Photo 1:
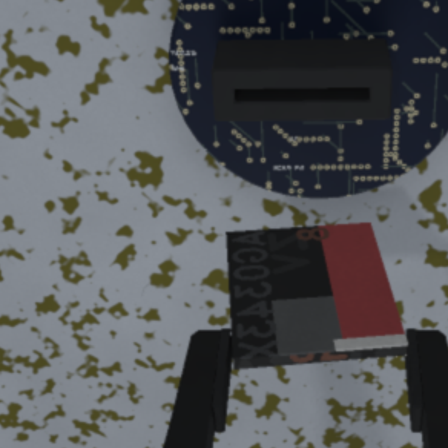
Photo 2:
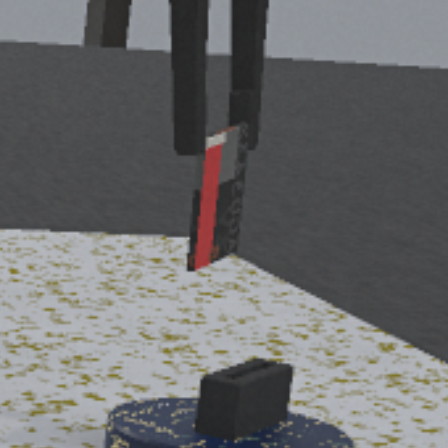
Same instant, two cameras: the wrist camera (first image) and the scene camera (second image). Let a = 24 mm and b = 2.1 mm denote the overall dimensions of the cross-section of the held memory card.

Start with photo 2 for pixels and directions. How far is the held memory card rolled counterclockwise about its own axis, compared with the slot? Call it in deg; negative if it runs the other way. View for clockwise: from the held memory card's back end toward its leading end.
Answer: 0
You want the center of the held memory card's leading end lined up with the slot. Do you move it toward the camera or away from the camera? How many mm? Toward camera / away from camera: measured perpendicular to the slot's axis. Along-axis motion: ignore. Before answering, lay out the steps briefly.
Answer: Photo 2: leading end at (212, 261), slot at (248, 370)
Photo 1: leading end at (298, 231), slot at (302, 95)
Let g be the gap along the axis, d the offset away from photo 2's camera, and s the offset to the right in photo 2
s ≈ -12.0 mm
In photo 2 it looks 25.1 mm out along the axis: 0.98 g + 0.2 d = 25.1
In photo 1 it looks -0.7 mm across the axis (right is positive): -0.92 d - 0.4 s = -0.7
Solving: g = 24.4 mm, d = 6.0 mm
Answer: toward, 6.0 mm
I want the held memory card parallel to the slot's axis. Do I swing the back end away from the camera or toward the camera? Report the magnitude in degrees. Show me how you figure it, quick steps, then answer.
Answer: If it were straight, the held memory card would be seen about 81° from end-on
It's seen about 76° from end-on
Its back end leans 81 - 76 = 5° toward the camera, so its leading end points away from the camera
Answer: away, 5°
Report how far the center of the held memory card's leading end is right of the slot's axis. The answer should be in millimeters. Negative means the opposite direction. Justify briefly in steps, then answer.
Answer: Leading end at (212, 261), slot at (248, 370)
Gap along the axis ≈ 24.4 mm
Pushed straight in, it lands at (199, 359)
Its miss has a component of 50.6 px left
Scale that way ≈ 4.21 px/mm
Offset = 50.6 / 4.21 = 12.0 mm
Answer: -12.0
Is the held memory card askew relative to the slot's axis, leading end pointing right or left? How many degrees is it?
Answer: right, 2°
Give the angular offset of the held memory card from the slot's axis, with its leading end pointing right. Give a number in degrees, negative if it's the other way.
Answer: 2
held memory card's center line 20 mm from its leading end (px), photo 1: (311, 304)
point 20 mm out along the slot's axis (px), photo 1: (302, 147)
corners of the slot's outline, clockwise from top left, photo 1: (234, 89), (370, 88), (369, 100), (235, 102)
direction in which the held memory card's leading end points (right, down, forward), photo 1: [-0.12, -0.51, 0.85]
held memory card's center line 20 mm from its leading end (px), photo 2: (220, 180)
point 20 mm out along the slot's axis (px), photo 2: (260, 289)
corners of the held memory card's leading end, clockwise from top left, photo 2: (186, 270), (229, 251), (237, 252), (194, 272)
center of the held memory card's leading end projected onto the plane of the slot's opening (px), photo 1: (299, 160)
